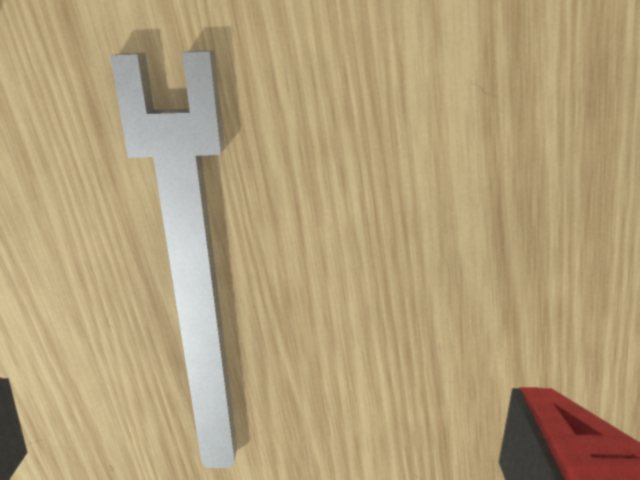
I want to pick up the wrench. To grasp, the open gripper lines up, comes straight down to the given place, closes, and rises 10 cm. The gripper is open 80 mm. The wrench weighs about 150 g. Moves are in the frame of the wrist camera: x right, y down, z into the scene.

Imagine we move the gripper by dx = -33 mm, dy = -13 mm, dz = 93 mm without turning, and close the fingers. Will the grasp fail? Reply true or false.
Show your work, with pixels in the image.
Open fingertips: (72, 288) and (311, 292)
Their height above the table: 14 mm
Way in: clear.
Between the pads: nothing. They close 6 mm short of it.
Answer: true
